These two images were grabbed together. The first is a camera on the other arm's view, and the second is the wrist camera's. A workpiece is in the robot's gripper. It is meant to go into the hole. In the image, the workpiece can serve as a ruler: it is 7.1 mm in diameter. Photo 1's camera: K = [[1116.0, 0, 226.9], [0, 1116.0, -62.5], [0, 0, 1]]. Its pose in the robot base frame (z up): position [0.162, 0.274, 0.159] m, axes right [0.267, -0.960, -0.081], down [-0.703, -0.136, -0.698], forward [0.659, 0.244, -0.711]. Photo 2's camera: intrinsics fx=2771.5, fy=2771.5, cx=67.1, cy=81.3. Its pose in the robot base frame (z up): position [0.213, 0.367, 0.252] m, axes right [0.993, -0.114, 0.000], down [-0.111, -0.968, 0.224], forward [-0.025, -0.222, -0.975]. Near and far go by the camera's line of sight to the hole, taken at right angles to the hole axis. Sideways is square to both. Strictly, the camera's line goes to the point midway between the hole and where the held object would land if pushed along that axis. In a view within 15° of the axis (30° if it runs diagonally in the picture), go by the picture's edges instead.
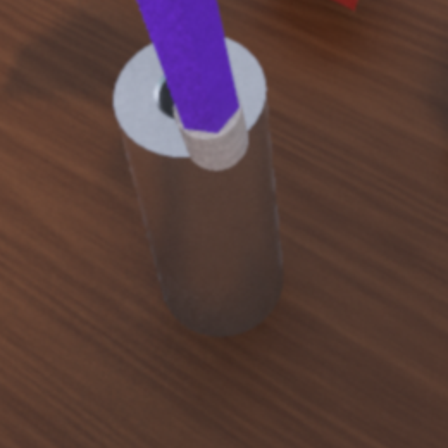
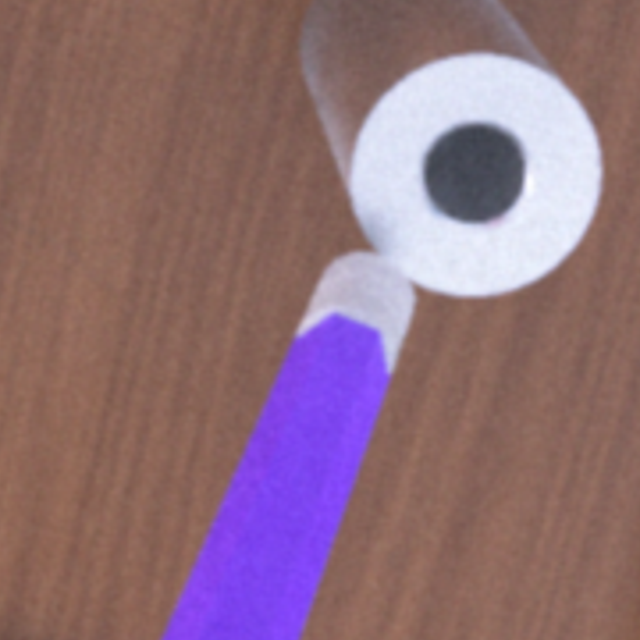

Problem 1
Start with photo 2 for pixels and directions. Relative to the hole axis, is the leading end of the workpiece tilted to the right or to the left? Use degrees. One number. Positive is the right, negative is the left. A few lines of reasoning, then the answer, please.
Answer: Leading end at [367, 292]
50 mm back along its center line: [242, 611]
If it were straight, that would be at [459, 550]
The difference has a component of 224.8 px to the left
At about 17.19 px/mm, that's 224.8 / 17.19 = 13.1 mm
Its tail end leans asin(13.1 / 50) = 15° that way, so its leading end points to the right
=> 15

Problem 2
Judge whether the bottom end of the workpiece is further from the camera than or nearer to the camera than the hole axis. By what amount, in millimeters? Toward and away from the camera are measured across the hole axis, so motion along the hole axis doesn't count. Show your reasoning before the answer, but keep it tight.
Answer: Photo 2: leading end at [367, 292], hole at [476, 176]
Photo 1: leading end at [217, 142], hole at [189, 91]
Let g be the gap along the axis, d the offset away from photo 2's camera, and s the offset to the right in photo 2
s ≈ -11.0 mm
In photo 2 it looks 3.7 mm out along the axis: 0.29 g + 0.95 d + 0.08 s = 3.7
In photo 1 it looks -6.2 mm out along the axis: 0.6 g - 0.09 d + 0.79 s = -6.2
Solving: g = 4.7 mm, d = 3.4 mm
=> further, 3.4 mm
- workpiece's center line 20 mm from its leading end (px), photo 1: [198, 75]
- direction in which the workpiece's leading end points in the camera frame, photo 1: [0.09, 0.49, 0.87]
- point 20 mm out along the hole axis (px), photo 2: [517, 250]
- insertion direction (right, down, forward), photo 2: [0.00, -0.22, 0.97]
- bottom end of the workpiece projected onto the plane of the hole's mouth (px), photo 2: [361, 273]
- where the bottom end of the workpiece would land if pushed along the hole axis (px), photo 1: [221, 165]
